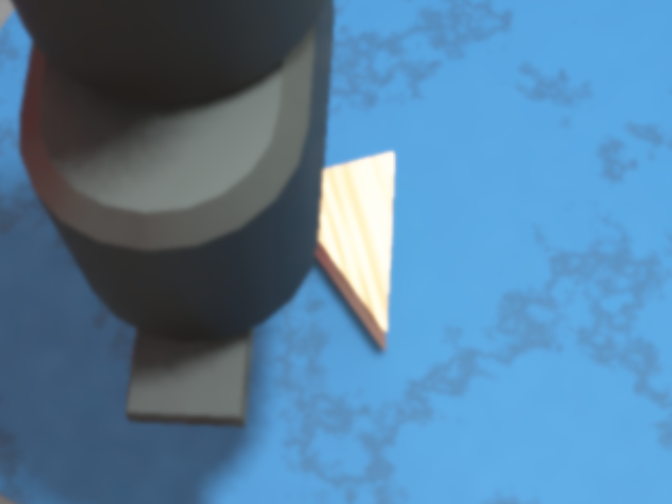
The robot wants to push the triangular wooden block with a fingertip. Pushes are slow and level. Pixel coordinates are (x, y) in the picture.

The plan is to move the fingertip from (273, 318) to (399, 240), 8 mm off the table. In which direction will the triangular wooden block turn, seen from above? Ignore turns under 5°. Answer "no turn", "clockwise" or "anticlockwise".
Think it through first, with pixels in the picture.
In the picture, it goes mostly right.
The center of mass is at (352, 232).
The push's line passes below the center of mass.
Pushing right, below the center of mass, turns it counterclockwise.
Answer: anticlockwise
